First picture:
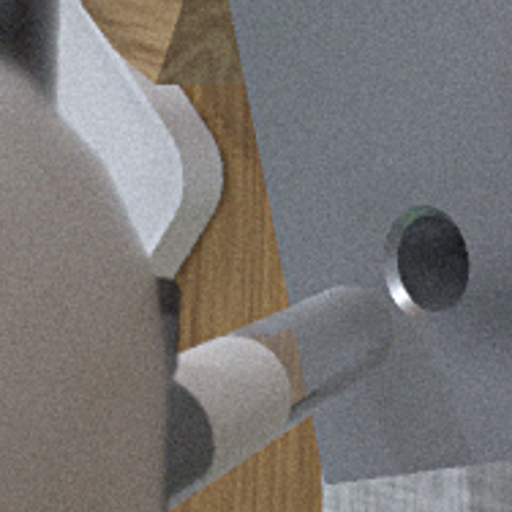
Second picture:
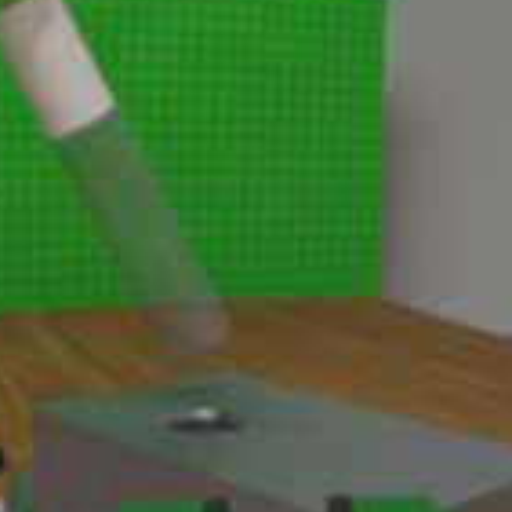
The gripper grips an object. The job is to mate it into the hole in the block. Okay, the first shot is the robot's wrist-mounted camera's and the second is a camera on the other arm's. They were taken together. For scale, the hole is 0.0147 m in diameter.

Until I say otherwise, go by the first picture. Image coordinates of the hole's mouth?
(425, 264)

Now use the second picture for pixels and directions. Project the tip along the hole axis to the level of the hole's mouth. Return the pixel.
(200, 408)

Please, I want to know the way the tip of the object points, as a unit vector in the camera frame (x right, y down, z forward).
[0.41, 0.79, 0.45]

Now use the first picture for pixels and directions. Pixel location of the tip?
(350, 330)

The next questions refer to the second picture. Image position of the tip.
(200, 344)

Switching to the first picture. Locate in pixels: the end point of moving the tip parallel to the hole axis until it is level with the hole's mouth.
(411, 320)

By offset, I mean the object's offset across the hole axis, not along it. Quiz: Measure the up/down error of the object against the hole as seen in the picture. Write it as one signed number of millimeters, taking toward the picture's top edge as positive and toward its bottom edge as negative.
-8.0 mm

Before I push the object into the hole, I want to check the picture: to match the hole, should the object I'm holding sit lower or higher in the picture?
higher

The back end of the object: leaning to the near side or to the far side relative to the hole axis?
near side

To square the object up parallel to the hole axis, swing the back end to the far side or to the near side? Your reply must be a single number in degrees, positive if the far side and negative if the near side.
+29.5

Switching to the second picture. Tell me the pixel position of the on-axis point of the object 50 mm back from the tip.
(80, 119)

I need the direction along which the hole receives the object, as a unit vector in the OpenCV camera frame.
[-0.03, 0.97, 0.24]

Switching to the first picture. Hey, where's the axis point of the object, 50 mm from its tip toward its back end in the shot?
(234, 395)

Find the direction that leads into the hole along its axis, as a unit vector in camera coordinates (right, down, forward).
[0.72, -0.10, 0.68]

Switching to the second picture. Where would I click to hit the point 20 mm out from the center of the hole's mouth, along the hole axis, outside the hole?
(205, 316)

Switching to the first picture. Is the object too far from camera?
Yes

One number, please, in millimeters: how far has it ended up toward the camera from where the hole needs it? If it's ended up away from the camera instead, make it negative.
-4.8 mm

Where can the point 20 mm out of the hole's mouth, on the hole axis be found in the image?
(329, 277)

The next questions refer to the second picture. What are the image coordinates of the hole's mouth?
(204, 420)

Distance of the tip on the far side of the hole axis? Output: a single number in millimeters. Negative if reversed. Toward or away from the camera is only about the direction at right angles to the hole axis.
+9.2

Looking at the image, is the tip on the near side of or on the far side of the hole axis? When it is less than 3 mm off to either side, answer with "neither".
far side
